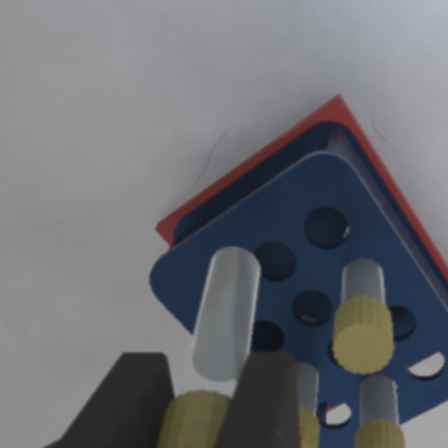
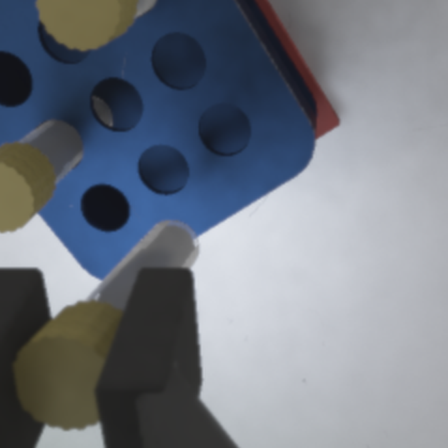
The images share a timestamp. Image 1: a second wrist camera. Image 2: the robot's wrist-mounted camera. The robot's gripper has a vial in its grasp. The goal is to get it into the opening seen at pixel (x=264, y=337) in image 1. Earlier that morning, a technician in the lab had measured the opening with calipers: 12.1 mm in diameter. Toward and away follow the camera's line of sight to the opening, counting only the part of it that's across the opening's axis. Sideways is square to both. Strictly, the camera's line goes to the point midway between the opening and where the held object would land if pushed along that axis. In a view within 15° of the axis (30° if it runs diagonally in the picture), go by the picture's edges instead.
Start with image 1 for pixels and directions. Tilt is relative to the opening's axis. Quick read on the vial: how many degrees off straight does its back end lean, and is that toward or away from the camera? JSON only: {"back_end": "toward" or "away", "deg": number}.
{"back_end": "away", "deg": 4}
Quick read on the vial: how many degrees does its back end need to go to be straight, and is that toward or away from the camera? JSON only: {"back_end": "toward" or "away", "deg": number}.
{"back_end": "toward", "deg": 4}
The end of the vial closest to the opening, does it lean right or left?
It leans left.
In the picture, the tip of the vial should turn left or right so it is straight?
right
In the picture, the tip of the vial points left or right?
left
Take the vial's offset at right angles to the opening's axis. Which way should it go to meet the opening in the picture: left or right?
Right
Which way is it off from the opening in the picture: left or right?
Left
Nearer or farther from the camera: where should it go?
farther
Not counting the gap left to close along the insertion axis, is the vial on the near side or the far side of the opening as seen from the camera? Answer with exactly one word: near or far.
near
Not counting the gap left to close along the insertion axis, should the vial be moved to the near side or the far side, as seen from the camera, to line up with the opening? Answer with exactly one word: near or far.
far
